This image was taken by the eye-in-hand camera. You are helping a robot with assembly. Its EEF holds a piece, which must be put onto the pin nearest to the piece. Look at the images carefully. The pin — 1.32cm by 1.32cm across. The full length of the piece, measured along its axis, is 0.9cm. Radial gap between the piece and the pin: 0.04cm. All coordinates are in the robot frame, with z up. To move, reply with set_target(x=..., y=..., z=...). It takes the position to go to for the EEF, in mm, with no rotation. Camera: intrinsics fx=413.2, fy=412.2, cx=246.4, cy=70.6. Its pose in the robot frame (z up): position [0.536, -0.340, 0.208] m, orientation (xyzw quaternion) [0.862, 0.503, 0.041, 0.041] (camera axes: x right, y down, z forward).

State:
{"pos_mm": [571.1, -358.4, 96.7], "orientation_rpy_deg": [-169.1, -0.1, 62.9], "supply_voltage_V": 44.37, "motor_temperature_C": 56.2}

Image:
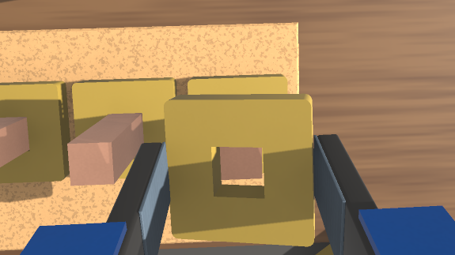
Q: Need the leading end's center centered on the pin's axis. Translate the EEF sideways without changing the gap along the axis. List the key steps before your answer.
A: Now at [571.1, -358.4, 96.7]
Move by [0.8, -1.5, 0.0]
x: 571.1 + 0.8 = 571.9
y: -358.4 - 1.5 = -359.9
z: 96.7 + 0.0 = 96.7
Answer: set_target(x=571.9, y=-359.9, z=96.7)
